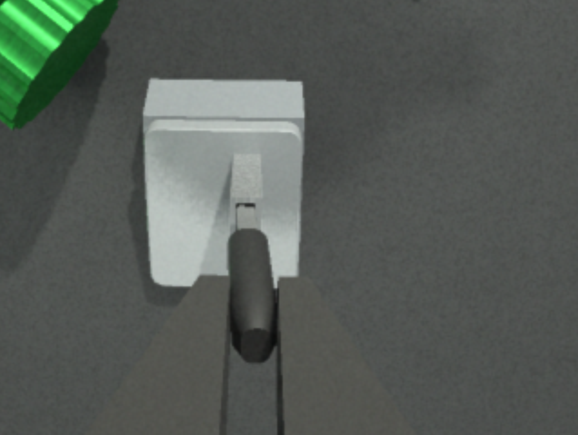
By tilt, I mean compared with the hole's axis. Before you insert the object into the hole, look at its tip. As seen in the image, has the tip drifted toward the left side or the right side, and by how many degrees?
The left side, 3 degrees
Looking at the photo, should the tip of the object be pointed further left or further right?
It should be pointed further right.
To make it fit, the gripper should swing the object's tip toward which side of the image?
Right
